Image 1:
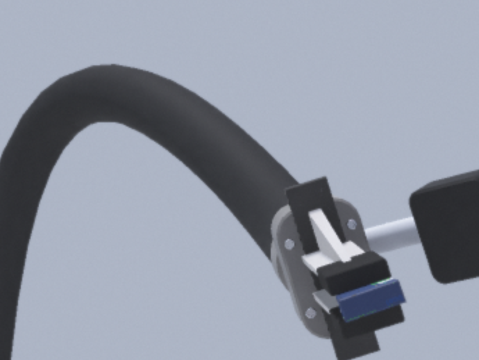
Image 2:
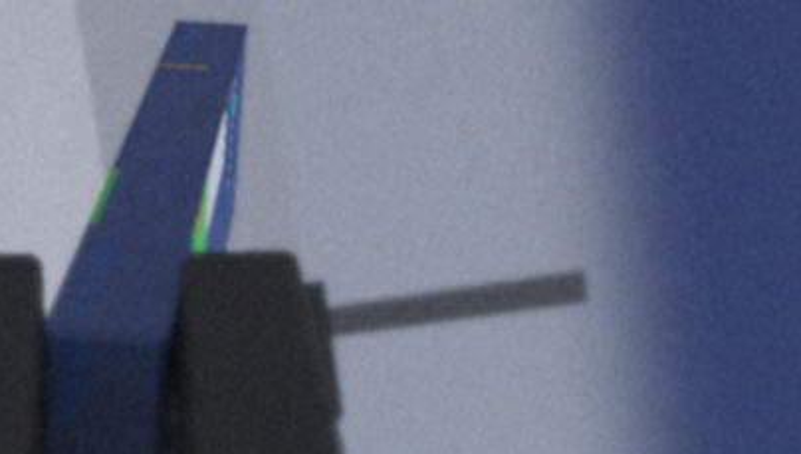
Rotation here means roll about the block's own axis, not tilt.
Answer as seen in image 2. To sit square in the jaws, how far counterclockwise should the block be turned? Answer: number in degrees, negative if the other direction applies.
2
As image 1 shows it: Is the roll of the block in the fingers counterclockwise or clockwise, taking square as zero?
Counterclockwise
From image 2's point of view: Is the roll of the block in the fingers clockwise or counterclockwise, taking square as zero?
Clockwise
